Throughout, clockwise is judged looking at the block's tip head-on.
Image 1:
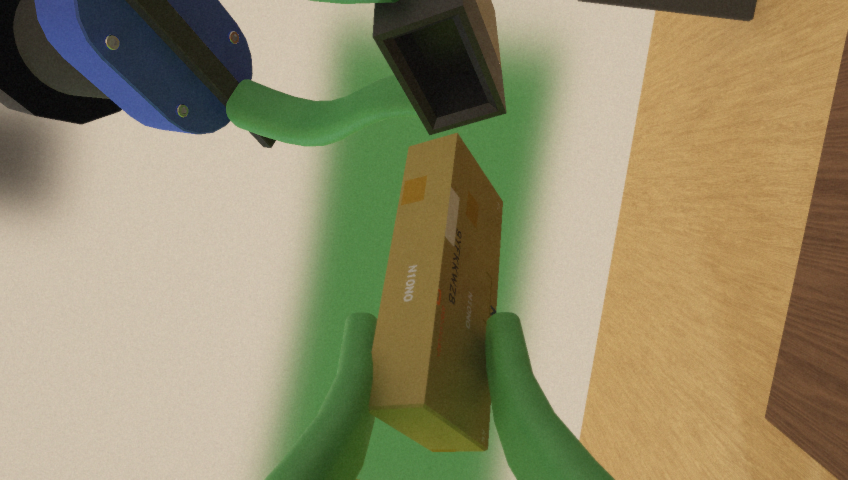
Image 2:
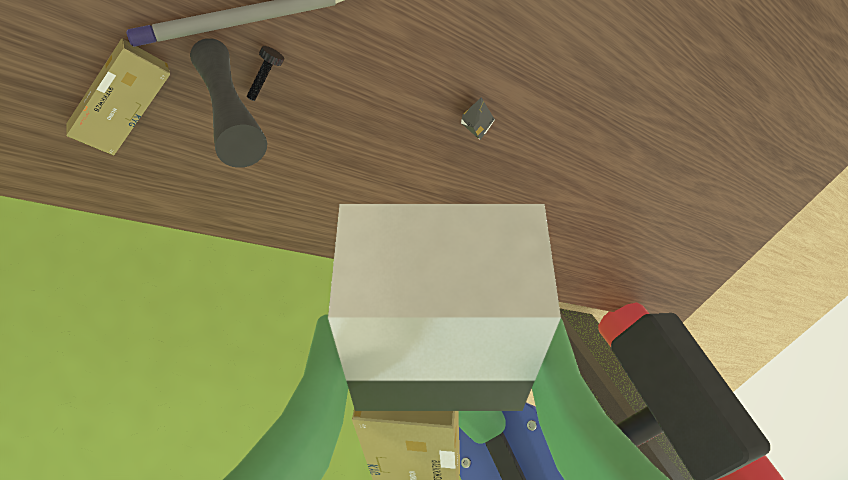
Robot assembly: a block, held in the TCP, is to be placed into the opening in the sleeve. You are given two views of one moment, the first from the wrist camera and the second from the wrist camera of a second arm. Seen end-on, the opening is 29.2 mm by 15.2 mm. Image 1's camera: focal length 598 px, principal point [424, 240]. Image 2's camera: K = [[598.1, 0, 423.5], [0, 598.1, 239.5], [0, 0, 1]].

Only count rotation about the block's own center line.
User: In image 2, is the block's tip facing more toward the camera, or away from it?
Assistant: Toward
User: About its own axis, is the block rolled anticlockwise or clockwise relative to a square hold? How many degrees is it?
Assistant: Clockwise, 29.1 degrees
